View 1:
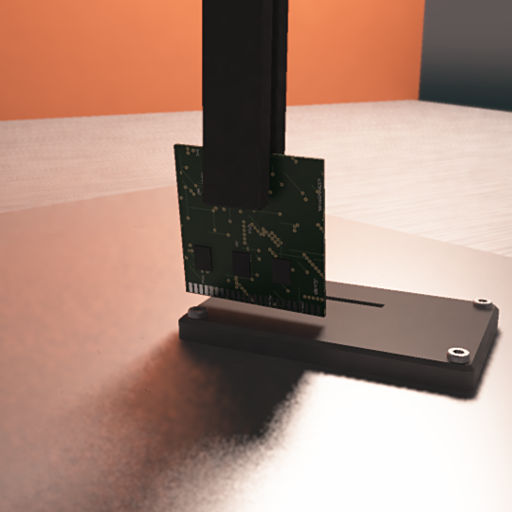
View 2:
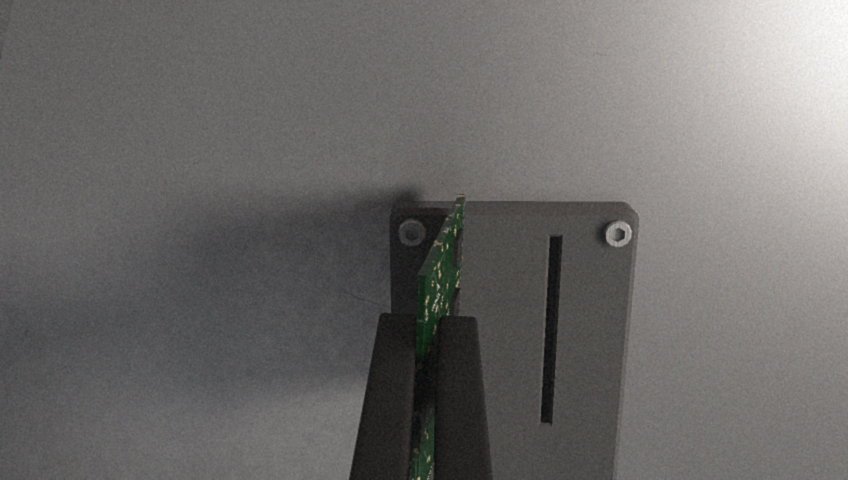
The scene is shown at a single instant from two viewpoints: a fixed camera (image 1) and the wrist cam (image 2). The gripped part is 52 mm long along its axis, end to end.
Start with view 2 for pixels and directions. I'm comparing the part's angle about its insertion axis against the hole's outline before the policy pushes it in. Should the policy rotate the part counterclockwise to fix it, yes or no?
Yes.
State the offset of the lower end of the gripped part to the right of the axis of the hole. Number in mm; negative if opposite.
-20.4
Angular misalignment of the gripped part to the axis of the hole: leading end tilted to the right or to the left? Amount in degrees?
9 deg right
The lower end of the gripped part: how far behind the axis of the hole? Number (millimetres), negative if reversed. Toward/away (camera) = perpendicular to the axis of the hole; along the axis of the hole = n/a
-15.9
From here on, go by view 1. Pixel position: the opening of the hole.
(310, 295)
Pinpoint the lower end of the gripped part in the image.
(253, 303)
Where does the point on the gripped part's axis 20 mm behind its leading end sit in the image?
(250, 247)
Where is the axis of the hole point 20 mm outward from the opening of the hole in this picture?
(312, 239)
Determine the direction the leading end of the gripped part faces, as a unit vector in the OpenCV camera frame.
[0.03, 0.92, 0.39]
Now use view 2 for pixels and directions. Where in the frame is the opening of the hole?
(549, 334)
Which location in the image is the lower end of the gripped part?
(457, 294)
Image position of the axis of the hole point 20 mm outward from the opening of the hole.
(561, 373)
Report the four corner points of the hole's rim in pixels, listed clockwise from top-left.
(550, 237), (559, 237), (549, 424), (540, 424)
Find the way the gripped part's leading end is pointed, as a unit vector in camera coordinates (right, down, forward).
[0.18, -0.32, 0.93]
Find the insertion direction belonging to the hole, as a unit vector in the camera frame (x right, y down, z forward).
[0.02, -0.32, 0.95]
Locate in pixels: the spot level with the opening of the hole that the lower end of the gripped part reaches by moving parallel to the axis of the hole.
(456, 290)
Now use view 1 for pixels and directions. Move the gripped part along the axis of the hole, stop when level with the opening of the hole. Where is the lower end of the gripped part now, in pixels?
(253, 311)
